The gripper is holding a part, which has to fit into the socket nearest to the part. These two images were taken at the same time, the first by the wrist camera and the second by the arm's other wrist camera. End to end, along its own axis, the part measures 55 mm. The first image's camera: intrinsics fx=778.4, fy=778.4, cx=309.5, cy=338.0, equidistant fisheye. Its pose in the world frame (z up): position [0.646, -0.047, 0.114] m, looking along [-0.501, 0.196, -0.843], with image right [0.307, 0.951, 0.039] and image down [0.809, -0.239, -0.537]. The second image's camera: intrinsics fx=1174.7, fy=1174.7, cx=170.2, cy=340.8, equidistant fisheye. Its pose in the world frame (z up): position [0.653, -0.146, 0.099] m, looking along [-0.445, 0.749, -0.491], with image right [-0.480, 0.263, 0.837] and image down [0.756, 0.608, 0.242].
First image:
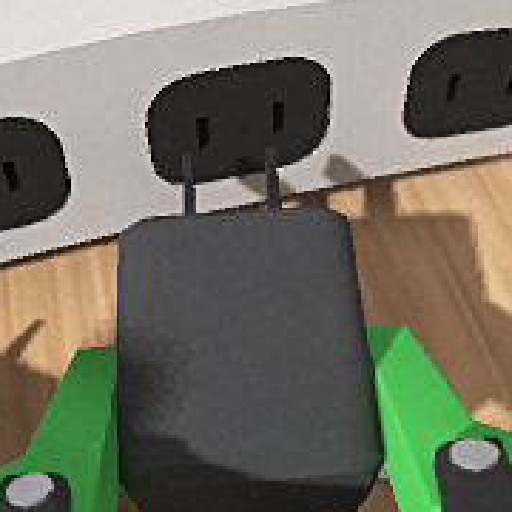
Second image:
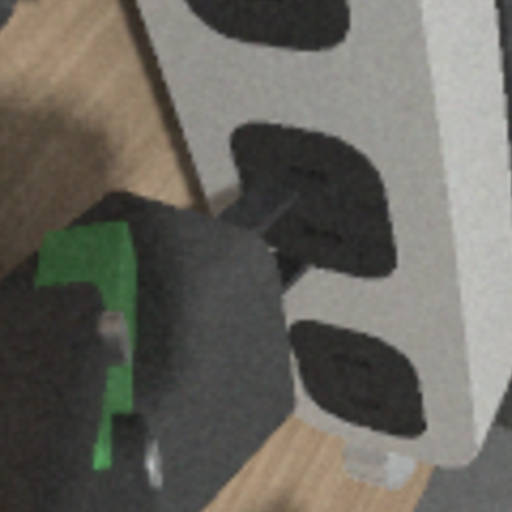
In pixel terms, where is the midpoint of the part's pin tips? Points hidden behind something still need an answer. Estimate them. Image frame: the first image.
(229, 159)
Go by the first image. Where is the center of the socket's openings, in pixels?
(241, 125)
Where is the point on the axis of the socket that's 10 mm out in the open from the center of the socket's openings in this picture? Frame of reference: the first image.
(257, 165)
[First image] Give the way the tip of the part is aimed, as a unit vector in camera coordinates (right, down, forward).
[-0.11, -0.90, 0.43]
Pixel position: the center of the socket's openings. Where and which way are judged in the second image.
(313, 204)
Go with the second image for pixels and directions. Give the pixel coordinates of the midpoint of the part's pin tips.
(287, 223)
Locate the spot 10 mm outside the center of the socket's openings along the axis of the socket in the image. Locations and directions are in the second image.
(284, 253)
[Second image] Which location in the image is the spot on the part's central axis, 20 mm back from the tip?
(201, 303)
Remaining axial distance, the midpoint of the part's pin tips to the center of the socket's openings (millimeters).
7.6 mm
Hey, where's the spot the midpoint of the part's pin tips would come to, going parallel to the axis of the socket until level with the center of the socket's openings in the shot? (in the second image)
(309, 186)
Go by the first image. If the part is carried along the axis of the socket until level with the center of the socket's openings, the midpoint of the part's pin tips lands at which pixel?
(218, 128)
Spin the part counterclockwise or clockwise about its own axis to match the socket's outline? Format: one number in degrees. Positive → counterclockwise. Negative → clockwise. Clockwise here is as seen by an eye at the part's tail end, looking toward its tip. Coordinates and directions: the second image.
-1
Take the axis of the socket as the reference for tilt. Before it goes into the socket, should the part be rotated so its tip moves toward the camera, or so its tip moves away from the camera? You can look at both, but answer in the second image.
It should be rotated so its tip moves toward the camera.
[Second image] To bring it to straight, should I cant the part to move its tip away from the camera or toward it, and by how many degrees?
Tip toward the camera, 6°
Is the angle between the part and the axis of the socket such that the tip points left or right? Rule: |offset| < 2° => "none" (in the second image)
Right
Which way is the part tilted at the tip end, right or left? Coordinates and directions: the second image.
Right
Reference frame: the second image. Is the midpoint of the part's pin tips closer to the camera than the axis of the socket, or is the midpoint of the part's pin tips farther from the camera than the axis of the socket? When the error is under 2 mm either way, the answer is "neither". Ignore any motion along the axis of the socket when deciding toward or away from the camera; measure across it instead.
Closer
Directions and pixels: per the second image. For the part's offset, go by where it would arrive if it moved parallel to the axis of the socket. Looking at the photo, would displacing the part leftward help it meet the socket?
No
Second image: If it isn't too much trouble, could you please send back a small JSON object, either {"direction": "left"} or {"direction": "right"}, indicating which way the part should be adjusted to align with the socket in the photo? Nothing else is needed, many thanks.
{"direction": "right"}
